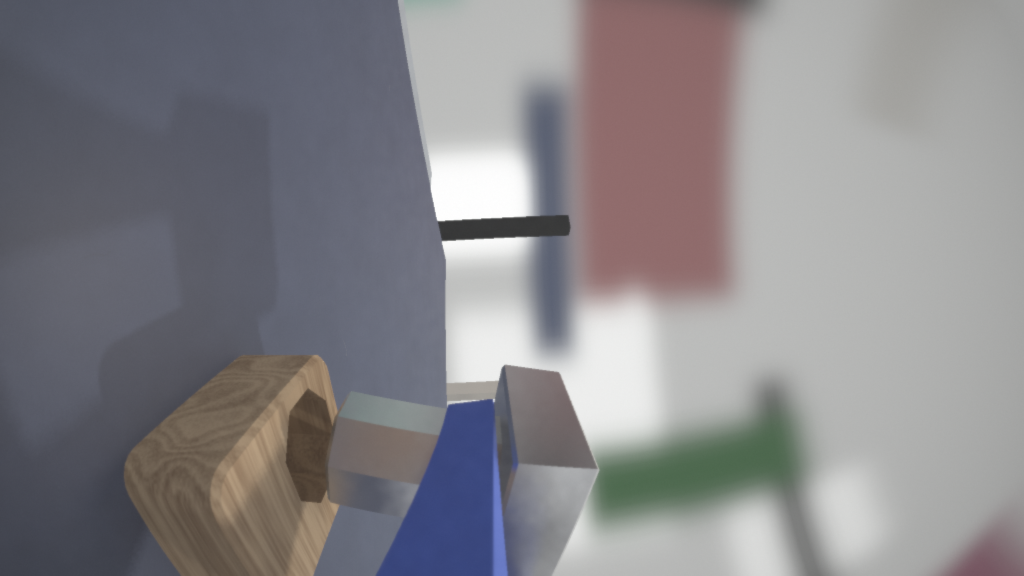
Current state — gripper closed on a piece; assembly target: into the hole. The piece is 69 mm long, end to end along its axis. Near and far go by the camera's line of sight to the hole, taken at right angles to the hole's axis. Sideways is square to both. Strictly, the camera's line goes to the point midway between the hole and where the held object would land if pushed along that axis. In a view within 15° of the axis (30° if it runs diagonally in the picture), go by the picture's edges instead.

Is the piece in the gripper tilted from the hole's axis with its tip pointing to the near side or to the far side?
near side
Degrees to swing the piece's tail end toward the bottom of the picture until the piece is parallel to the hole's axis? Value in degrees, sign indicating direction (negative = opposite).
-10
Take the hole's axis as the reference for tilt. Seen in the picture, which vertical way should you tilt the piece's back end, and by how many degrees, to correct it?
Up, 10°
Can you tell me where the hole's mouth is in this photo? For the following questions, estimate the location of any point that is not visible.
(313, 447)
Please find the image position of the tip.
(341, 448)
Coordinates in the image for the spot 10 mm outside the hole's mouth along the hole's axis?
(341, 448)
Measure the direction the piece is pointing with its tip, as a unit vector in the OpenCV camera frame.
[-0.98, -0.17, -0.12]
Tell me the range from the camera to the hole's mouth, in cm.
13.8 cm
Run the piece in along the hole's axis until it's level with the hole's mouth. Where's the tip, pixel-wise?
(313, 446)
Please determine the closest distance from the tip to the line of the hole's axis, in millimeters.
0.2
